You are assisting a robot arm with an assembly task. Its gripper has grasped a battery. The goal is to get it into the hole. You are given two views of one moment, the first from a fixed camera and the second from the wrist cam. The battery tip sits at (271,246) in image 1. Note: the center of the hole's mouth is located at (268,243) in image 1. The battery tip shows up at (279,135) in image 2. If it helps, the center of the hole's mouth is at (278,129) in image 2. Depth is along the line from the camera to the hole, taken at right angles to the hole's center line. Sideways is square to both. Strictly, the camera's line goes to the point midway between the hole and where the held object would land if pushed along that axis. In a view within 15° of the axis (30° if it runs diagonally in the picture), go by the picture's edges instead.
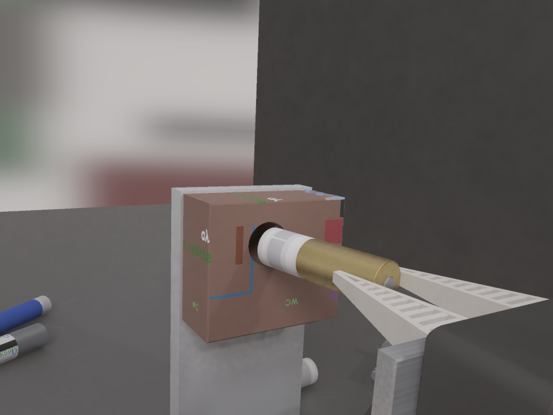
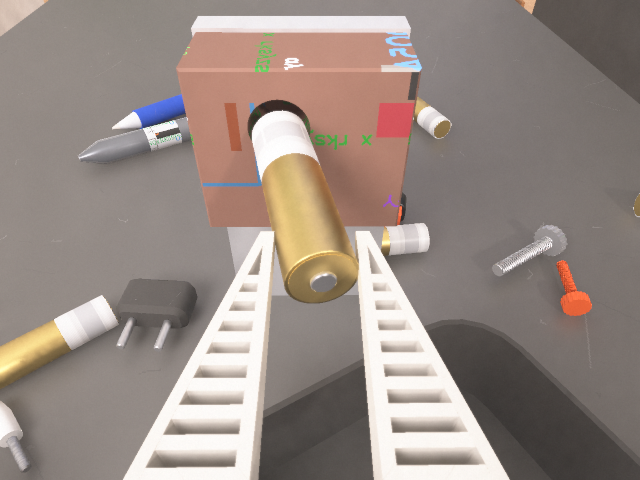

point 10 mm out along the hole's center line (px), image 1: (279,248)
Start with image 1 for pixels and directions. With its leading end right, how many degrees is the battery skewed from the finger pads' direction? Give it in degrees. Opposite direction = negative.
-12.1
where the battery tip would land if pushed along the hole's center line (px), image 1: (268,245)
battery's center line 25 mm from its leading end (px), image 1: (310,258)
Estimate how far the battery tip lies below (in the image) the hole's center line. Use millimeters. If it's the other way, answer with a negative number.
0.4
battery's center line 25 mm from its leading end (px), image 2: (292,179)
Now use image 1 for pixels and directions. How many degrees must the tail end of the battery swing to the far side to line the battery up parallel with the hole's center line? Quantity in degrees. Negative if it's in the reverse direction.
-11.5
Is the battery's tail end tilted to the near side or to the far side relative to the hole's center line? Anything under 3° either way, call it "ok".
far side
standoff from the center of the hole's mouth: 3.0 mm
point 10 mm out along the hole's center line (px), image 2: (277,144)
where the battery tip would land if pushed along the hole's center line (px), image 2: (279,130)
